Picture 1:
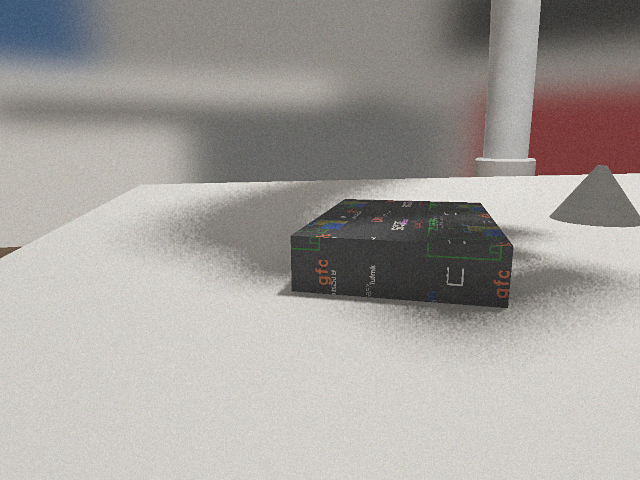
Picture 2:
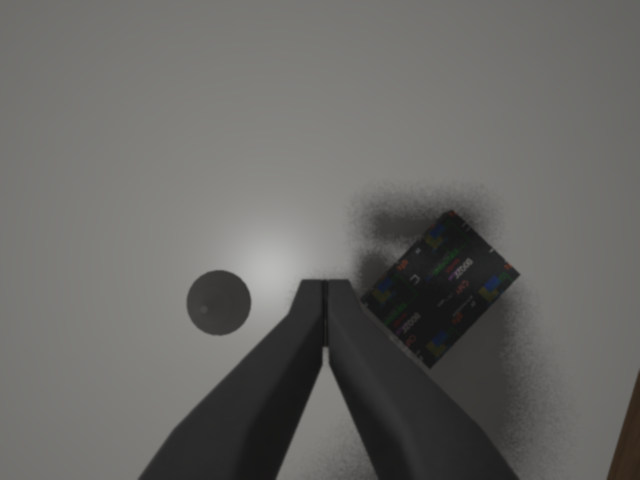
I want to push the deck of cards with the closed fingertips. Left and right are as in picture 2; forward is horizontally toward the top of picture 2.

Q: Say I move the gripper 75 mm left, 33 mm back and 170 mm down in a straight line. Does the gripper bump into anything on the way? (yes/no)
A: yes
